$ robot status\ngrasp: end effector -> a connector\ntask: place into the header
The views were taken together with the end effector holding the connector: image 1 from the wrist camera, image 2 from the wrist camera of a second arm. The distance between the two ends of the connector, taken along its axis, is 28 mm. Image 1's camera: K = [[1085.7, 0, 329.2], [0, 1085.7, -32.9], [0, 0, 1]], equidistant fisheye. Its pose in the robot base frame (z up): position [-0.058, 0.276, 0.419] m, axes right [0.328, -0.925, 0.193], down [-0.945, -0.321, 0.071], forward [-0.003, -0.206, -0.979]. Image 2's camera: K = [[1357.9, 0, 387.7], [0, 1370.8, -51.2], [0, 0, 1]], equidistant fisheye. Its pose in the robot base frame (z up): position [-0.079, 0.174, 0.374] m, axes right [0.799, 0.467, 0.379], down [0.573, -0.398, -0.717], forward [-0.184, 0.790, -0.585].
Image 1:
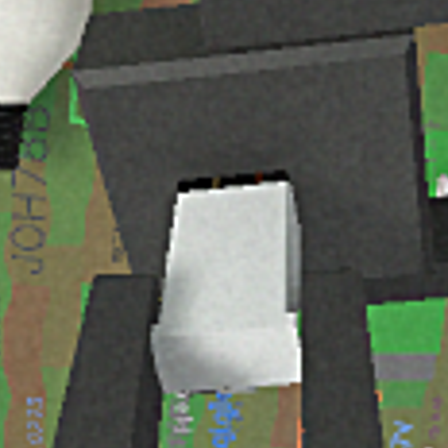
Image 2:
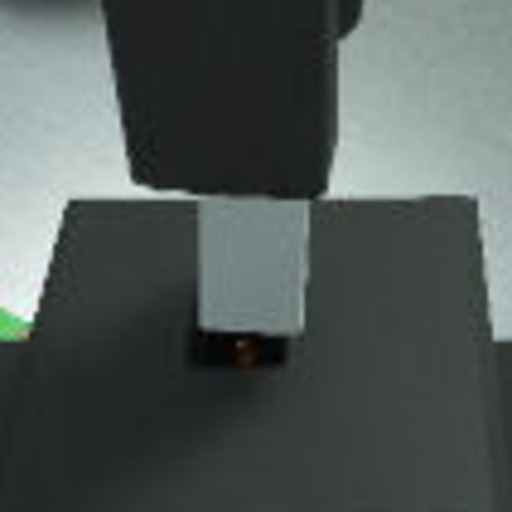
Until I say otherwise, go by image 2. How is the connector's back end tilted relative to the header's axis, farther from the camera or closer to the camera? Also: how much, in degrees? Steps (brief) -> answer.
If it were straight, the connector would be seen about 50° from end-on
It's seen about 50° from end-on
Its back end leans 50 - 50 = 0°
Answer: 0°

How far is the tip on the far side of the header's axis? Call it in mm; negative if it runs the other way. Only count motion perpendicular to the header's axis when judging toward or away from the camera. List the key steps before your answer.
Image 2: tip at (255, 275), header at (241, 309)
Image 1: tip at (238, 212), header at (236, 199)
Let g be the gap along the axis, d the offset away from image 2's camera, and s the offset to the right in image 2
s ≈ 1.5 mm
In image 2 it looks 2.8 mm out along the axis: 0.75 g + 0.66 d - 0.01 s = 2.8
In image 1 it looks 0.4 mm across the axis (right is positive): -0.95 d - 0.32 s = 0.4
Solving: g = 4.6 mm, d = -0.9 mm
Answer: -0.9

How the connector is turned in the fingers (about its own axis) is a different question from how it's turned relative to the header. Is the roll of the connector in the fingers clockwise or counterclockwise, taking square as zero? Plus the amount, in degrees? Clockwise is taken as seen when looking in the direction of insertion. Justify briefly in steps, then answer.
Across its tip, its midline runs from (206, 272) to (304, 278)
Square in the fingers, that would run from (207, 269) to (304, 281)
So it's rolled about 6° counterclockwise
Answer: 6° counterclockwise
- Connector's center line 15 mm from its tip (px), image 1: (233, 285)
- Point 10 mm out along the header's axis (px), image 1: (233, 249)
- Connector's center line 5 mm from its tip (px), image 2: (256, 230)
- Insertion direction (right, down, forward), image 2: [0.01, 0.89, 0.45]
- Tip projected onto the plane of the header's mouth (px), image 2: (258, 314)
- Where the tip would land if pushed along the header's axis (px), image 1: (240, 190)
